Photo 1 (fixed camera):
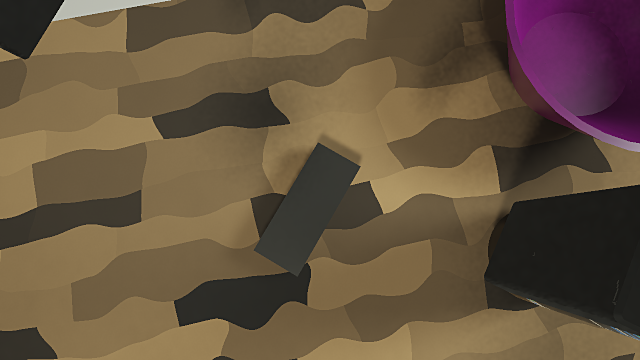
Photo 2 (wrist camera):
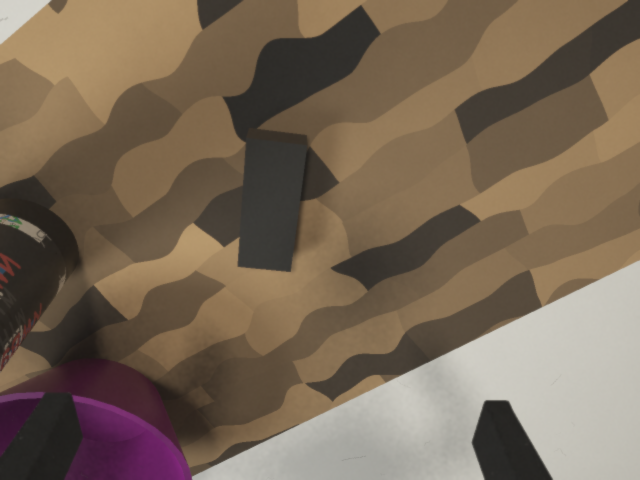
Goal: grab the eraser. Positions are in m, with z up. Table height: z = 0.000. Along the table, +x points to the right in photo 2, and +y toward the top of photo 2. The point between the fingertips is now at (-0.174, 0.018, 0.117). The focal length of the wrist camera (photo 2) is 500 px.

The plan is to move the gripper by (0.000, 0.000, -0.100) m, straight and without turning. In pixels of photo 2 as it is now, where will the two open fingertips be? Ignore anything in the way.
(171, 224) and (405, 232)

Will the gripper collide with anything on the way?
No.

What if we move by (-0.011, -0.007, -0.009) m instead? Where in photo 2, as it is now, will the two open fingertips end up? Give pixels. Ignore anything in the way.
(58, 408) and (425, 414)

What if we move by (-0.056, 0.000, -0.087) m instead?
(20, 241) and (273, 249)

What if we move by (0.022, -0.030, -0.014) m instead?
(196, 446) and (520, 450)
